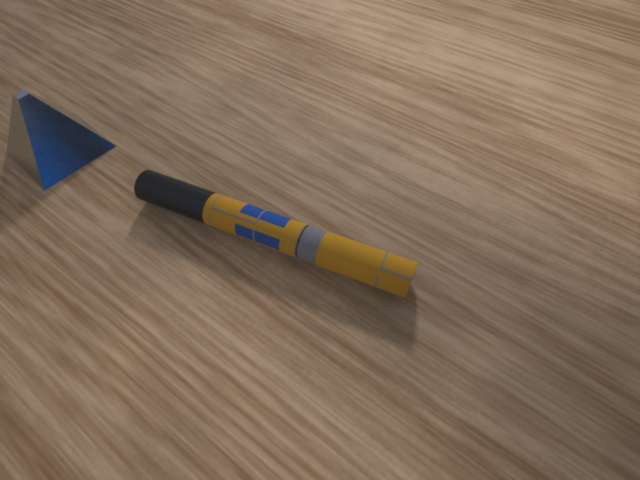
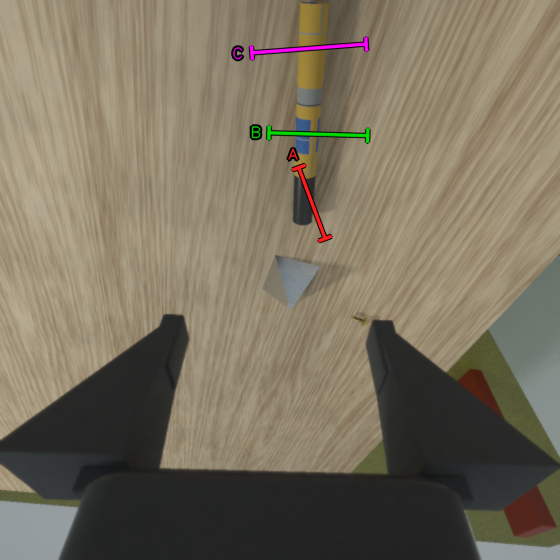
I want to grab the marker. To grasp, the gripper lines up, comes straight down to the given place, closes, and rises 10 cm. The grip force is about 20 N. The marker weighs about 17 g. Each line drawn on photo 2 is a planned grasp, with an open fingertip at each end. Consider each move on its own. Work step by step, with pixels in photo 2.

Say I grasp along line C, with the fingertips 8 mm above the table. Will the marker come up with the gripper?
Open fingertips: (251, 52) and (366, 44)
Way in: clear.
The fingers overlap it by 8 mm from their tips.
Width at the pads: 15 mm
Once gripped, the pads press on it about 5° from head-on.
Weight: about 17 g
Center of mass: (307, 132), 49 mm horizontally from the middle of where it's gripped
The pads can hold that.
Answer: Yes

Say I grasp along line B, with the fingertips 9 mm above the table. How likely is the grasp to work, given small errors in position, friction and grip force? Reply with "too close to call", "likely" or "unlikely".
Open fingertips: (269, 132) and (367, 135)
Way in: clear.
The fingers overlap it by 7 mm from their tips.
Width at the pads: 15 mm
Once gripped, the pads press on it about 10° from head-on.
Weight: about 17 g
Center of mass: (307, 132), 0 mm horizontally from the middle of where it's gripped
The pads can hold that.
Answer: likely
